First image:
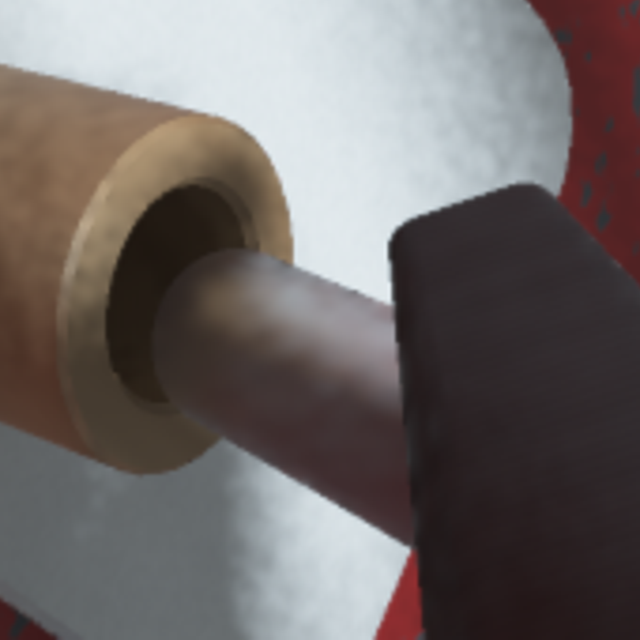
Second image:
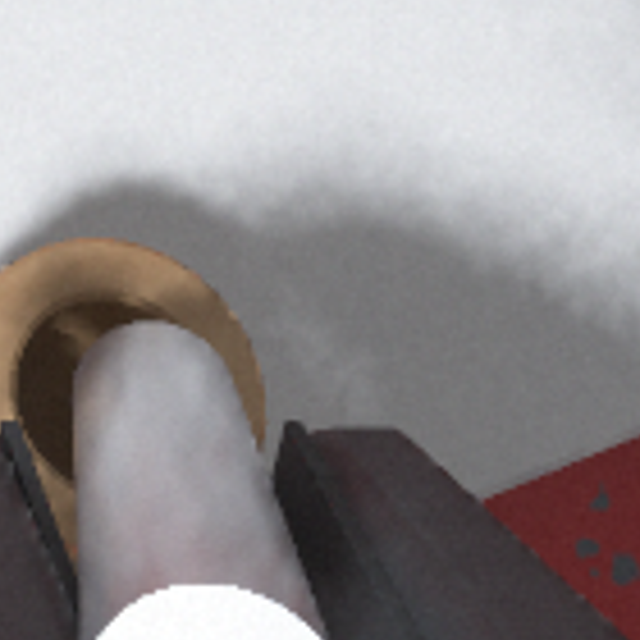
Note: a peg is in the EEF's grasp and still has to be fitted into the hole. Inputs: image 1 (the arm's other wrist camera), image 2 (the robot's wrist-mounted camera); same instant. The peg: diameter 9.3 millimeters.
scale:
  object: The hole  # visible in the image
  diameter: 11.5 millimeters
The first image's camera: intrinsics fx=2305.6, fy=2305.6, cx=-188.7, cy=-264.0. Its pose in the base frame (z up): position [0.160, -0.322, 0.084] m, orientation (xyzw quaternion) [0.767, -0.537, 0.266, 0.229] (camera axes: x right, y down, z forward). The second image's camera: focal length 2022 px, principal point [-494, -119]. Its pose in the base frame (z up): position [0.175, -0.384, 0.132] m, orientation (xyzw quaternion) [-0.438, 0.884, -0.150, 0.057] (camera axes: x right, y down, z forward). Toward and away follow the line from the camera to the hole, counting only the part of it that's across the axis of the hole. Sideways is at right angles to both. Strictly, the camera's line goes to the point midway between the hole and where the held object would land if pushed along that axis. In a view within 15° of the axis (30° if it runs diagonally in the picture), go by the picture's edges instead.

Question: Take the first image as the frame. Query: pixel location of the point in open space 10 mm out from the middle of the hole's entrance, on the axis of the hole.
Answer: [343, 346]
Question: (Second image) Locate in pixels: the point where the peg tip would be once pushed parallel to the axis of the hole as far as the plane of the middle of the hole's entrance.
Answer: [136, 404]
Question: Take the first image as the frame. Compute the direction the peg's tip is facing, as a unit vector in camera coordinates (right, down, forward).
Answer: [-0.29, 0.02, 0.96]
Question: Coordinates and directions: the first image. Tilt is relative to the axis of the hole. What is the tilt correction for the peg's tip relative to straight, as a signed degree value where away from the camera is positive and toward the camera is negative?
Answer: -24°
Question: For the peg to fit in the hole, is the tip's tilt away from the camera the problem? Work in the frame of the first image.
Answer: Yes
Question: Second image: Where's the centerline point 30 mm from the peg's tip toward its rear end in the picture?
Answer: [185, 561]
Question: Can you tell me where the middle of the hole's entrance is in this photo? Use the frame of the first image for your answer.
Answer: [185, 296]
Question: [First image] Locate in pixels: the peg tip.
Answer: [234, 338]
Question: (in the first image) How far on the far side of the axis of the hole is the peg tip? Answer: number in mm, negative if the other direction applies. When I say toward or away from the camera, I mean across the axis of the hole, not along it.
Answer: 1
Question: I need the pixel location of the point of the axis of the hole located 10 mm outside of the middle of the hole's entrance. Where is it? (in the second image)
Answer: [169, 381]
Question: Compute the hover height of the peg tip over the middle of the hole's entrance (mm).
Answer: 3 mm
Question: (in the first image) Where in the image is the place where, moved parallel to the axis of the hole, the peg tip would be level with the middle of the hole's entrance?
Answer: [188, 323]
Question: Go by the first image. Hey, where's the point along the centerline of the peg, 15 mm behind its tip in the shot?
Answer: [388, 415]
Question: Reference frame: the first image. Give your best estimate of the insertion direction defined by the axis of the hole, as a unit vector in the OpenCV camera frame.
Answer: [-0.65, -0.07, 0.75]
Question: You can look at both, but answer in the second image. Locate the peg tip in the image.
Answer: [153, 400]
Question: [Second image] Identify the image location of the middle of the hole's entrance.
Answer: [112, 394]
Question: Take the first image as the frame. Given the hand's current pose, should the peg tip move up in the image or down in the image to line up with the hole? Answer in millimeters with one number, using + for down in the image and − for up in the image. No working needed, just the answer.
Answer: -1
